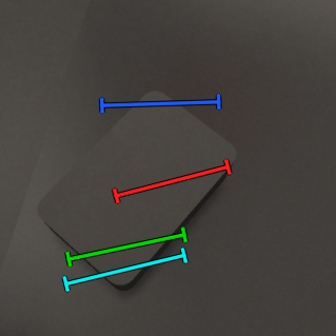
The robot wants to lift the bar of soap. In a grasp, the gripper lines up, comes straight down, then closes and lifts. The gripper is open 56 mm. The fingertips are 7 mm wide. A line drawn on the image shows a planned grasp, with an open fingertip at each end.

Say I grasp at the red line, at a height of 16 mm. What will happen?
A finger hits the bar of soap on the way in.
